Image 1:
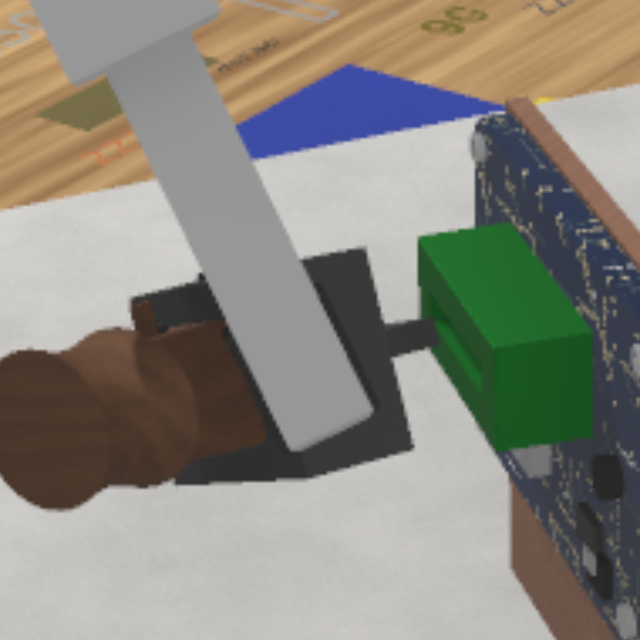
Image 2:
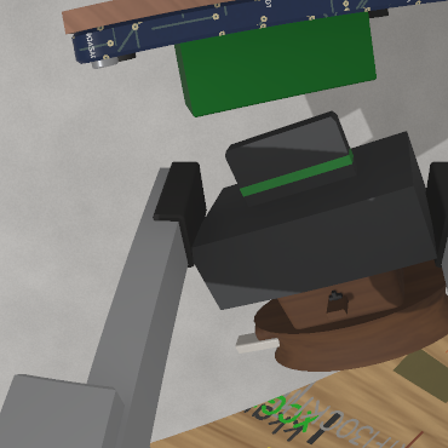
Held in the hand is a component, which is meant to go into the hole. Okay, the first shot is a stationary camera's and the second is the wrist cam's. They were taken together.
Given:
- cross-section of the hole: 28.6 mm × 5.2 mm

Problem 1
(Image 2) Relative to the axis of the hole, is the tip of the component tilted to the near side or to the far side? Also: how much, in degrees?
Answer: 2° to the near side
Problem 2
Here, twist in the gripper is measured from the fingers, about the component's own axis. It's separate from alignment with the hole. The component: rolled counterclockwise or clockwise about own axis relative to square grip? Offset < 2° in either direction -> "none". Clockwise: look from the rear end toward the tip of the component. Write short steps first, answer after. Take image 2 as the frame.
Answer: Across its tip, its midline runs from (228, 148) to (331, 113)
Square in the fingers, that would run from (226, 150) to (331, 111)
So it's rolled about 7° counterclockwise
Answer: counterclockwise
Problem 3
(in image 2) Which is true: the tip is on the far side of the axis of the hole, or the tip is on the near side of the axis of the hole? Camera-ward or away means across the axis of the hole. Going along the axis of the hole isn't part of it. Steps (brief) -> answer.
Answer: Image 2: tip at (278, 131), hole at (278, 92)
Image 1: tip at (400, 335), hole at (455, 341)
Let g be the gap along the axis, d the offset away from image 2's camera, and s the offset to the right in image 2
s ≈ -1.5 mm
In image 2 it looks 8.9 mm out along the axis: 0.99 g - 0.16 d = 8.9
In image 1 it looks -2.4 mm across the axis (down is positive): 0.96 d + 0.26 s = -2.4
Solving: g = 8.7 mm, d = -2.1 mm
Answer: near side
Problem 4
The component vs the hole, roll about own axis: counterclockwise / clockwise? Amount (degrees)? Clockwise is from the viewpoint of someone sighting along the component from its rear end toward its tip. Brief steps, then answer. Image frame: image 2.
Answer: Across its tip, its midline runs from (228, 148) to (331, 113)
Matched to the hole, that would run from (226, 156) to (327, 107)
So it's rolled about 27° counterclockwise
Answer: 27° counterclockwise
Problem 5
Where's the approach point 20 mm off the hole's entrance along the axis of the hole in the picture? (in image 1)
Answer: (337, 360)
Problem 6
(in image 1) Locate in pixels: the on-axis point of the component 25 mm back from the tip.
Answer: (265, 371)
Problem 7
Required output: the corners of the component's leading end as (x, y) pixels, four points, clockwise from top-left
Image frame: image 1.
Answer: (362, 326), (433, 316), (440, 344), (368, 353)
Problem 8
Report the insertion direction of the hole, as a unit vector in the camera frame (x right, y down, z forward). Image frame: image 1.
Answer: [0.98, -0.15, 0.13]
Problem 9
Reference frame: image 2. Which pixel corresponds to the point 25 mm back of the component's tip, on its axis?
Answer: (316, 220)
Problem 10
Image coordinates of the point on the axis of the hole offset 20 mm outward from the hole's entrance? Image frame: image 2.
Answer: (291, 172)
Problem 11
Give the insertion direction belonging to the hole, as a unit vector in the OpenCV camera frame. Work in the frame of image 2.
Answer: [-0.15, -0.95, -0.27]
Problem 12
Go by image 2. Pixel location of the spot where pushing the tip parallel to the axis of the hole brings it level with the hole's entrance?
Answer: (272, 95)
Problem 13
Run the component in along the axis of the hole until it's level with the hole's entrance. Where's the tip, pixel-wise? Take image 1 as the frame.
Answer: (451, 327)
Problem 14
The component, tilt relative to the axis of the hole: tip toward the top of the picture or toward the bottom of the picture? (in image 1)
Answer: up
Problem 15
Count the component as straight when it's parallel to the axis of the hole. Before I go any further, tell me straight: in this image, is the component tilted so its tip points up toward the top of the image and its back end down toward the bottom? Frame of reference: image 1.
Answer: Yes
